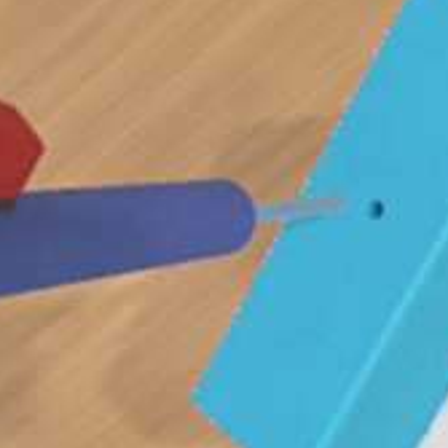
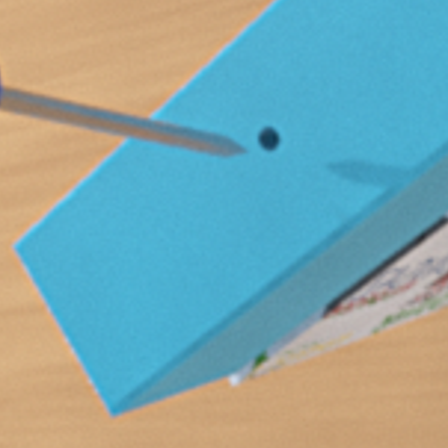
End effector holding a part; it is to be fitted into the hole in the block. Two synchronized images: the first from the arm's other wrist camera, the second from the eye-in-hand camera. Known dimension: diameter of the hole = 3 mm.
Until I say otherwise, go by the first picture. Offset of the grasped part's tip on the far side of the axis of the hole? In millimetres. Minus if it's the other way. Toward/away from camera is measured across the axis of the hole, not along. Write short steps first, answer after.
The first picture: leading end at x=347, y=201, hole at x=375, y=209
The second picture: leading end at x=246, y=151, hole at x=268, y=139
Let g be the gap along the axis, d the offset away from the first picture's camera, and s the offset downward in the first picture
s ≈ -0.7 mm
In the first picture it looks 4.3 mm out along the axis: 0.56 g + 0.83 d = 4.3
In the second picture it looks 2.7 mm out along the axis: 0.5 g - 0.72 d - 0.48 s = 2.7
Solving: g = 6.2 mm, d = 1.0 mm
=> 1.0

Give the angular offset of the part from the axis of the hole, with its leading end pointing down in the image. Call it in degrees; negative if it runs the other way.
-6

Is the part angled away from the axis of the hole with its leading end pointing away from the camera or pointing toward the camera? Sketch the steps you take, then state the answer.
Leading end at x=347, y=201
50 mm back along its center line: x=185, y=221
If it were straight, that would be at x=100, y=165
The difference has a component of 80.0 px toward the camera
At about 6.5 px/mm, that's 80.0 / 6.5 = 12.3 mm
Its tail end leans asin(12.3 / 50) = 14° that way, so its leading end points away from the camera
=> away
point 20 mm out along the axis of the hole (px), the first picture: x=296, y=198
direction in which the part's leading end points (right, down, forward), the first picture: [0.28, -0.11, 0.96]
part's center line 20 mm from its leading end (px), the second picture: x=124, y=125
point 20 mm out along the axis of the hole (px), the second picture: x=176, y=149
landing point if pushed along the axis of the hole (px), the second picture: x=273, y=148
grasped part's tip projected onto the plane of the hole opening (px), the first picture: x=370, y=204
